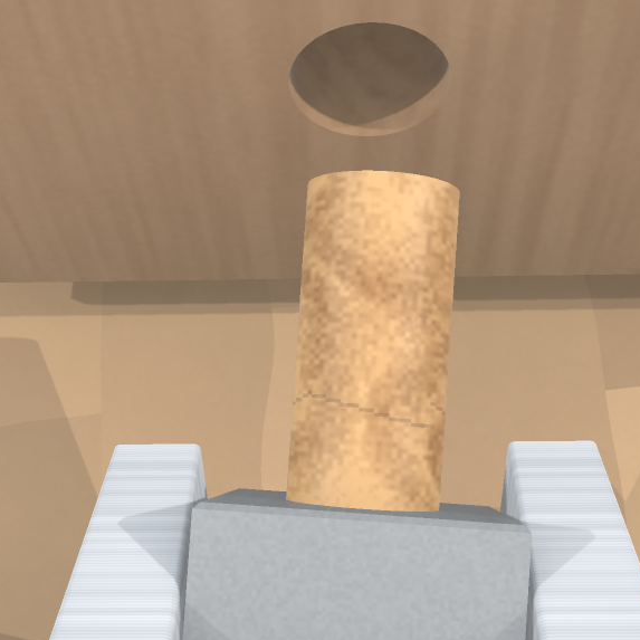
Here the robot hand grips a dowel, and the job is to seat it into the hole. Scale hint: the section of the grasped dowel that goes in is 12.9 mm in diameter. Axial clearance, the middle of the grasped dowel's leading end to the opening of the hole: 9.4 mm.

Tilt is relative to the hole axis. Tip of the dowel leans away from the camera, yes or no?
No
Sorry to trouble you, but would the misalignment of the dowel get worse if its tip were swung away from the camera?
No
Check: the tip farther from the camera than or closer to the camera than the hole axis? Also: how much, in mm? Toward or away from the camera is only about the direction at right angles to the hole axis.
Farther, 2.7 mm
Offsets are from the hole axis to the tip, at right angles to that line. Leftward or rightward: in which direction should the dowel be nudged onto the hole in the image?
Leftward
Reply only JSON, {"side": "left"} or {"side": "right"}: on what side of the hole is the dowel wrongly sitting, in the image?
{"side": "right"}
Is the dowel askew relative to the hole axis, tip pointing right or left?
Right
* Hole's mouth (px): [369, 83]
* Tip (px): [383, 189]
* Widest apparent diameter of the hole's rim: 162 px
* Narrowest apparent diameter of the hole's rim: 113 px
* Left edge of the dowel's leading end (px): [308, 185]
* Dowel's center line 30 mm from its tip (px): [359, 542]
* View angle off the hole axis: 48 deg
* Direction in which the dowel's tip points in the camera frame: [0.07, -1.00, 0.03]
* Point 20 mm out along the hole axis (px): [373, 278]
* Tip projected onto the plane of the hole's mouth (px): [381, 104]
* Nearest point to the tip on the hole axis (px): [371, 170]
